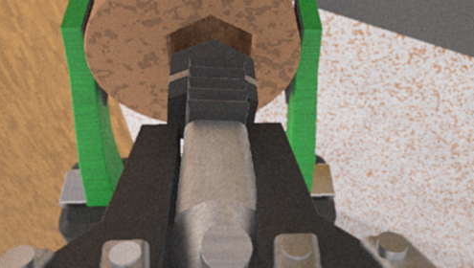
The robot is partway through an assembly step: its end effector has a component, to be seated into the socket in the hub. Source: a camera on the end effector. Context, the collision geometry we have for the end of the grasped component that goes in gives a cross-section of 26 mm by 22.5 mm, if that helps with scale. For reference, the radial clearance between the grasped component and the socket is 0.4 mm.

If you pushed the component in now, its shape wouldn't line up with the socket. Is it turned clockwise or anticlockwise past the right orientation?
It's turned clockwise past it.

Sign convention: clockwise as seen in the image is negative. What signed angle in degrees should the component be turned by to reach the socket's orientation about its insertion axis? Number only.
5

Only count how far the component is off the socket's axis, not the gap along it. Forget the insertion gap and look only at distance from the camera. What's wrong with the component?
Too far from the camera.
